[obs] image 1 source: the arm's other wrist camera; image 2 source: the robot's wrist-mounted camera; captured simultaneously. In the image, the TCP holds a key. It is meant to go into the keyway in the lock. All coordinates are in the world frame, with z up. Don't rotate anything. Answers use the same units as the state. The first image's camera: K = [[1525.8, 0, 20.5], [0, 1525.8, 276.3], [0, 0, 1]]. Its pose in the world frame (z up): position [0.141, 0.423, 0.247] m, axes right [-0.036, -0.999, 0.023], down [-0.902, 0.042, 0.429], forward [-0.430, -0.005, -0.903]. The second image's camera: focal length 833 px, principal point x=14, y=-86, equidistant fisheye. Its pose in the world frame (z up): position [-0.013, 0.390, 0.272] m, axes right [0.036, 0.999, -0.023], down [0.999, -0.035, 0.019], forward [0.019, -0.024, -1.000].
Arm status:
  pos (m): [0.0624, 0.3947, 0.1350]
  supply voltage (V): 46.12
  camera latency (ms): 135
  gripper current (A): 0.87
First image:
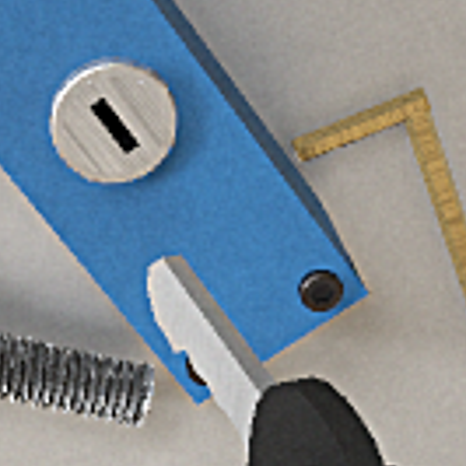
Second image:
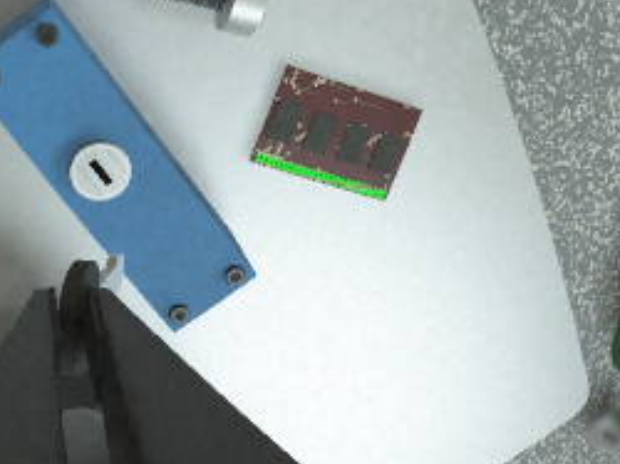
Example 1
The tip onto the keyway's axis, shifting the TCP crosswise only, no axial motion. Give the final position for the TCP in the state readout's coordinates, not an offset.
[0.0590, 0.3949, 0.1350]
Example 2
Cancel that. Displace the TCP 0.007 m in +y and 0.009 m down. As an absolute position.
[0.0624, 0.4017, 0.1260]
